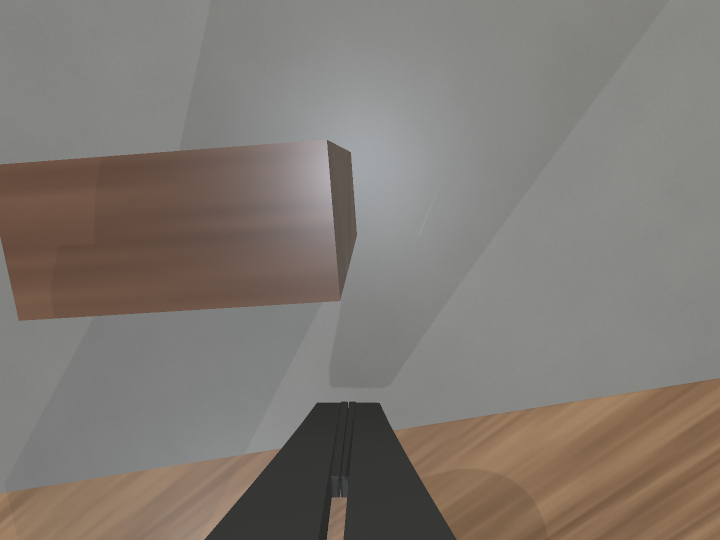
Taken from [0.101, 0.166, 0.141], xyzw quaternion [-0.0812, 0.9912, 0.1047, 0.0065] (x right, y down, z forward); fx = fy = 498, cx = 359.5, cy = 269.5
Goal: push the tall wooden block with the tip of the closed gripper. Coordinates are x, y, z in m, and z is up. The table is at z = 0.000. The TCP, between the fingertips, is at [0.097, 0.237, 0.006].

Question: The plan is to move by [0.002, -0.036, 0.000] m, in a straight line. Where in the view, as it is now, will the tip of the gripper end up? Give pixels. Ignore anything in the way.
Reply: [359, 293]

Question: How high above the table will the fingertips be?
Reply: 0.006 m

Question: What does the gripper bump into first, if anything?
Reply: Nothing
